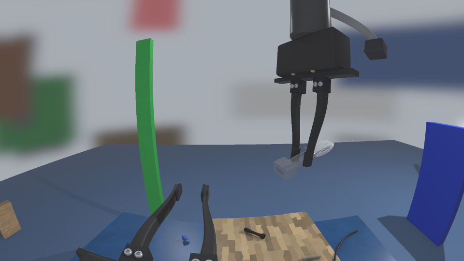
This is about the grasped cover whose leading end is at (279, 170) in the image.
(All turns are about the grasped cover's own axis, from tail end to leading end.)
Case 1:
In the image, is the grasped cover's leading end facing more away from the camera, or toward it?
Toward
